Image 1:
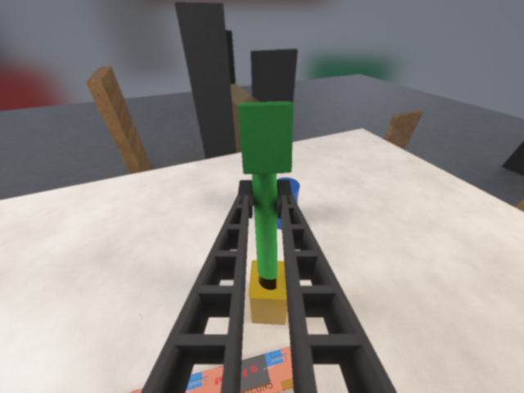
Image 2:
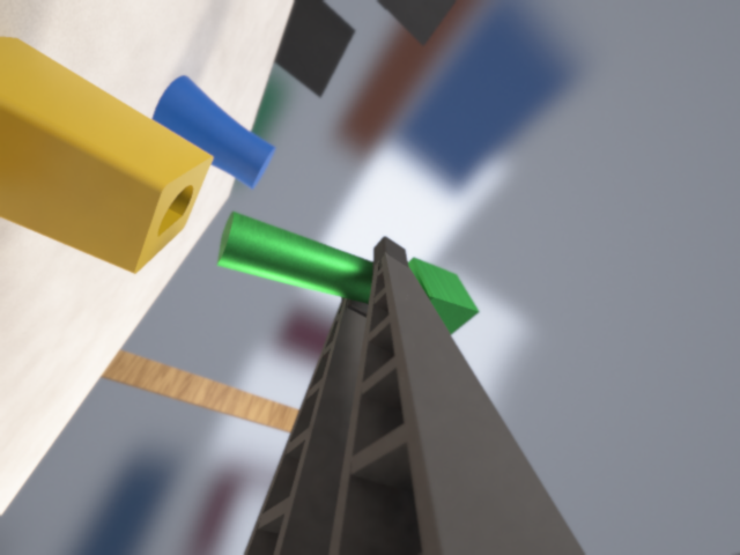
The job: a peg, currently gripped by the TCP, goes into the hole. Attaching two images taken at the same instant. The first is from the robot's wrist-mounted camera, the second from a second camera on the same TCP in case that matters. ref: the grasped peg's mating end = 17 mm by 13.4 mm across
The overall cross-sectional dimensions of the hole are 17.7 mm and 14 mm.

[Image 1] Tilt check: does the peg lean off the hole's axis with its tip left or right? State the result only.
Right

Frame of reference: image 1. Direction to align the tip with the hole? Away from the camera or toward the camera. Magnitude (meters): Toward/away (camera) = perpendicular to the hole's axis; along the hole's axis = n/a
Away, 0.001 m

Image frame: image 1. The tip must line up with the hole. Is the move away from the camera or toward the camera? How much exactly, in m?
Away, 0.001 m

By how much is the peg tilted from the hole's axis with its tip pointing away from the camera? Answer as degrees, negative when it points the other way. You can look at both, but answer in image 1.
-16

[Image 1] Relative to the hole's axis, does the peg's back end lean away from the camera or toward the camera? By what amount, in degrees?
Away, 16 degrees

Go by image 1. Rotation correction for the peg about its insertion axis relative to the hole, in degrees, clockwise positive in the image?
+3

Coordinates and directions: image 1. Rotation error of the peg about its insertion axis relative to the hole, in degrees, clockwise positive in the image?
-3
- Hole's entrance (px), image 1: (270, 278)
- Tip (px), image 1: (269, 269)
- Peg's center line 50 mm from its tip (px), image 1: (268, 204)
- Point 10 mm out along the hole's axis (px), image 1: (270, 271)
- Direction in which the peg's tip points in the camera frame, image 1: [0.04, 0.91, 0.42]
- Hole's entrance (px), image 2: (176, 212)
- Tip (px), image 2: (224, 238)
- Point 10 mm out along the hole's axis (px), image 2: (211, 230)
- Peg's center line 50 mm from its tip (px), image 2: (361, 280)
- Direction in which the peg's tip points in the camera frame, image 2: [-0.80, -0.25, -0.55]
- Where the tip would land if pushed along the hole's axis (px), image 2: (174, 212)
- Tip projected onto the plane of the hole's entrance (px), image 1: (269, 280)

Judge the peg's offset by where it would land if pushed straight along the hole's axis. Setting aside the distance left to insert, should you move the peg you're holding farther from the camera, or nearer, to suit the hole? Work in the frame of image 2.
Farther
